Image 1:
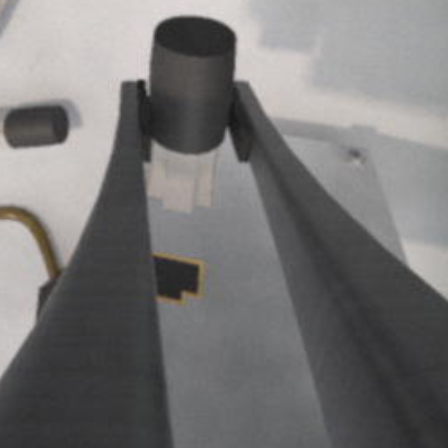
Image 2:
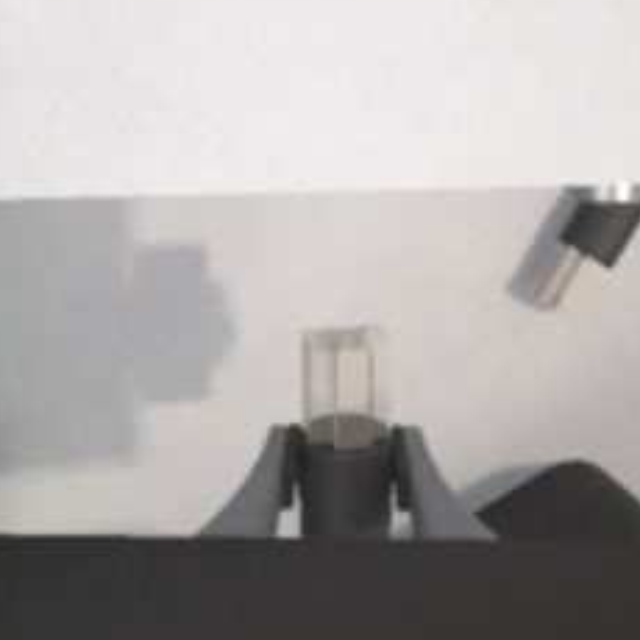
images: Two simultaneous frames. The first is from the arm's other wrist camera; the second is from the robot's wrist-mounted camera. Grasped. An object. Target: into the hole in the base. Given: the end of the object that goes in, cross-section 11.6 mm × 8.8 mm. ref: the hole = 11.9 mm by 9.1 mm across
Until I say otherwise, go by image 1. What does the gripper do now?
It's lined up and straight, so push it straight in.
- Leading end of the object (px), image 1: (179, 188)
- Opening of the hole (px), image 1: (171, 273)
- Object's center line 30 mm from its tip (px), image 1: (192, 57)
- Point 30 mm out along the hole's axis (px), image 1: (181, 174)
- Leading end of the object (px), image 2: (345, 332)
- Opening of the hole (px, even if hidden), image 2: (346, 147)
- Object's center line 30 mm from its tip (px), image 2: (344, 526)
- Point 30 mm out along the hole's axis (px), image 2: (345, 356)
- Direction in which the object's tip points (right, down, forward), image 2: [0.00, -0.99, -0.15]
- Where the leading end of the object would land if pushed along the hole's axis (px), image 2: (346, 147)
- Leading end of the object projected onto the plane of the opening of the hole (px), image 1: (171, 273)
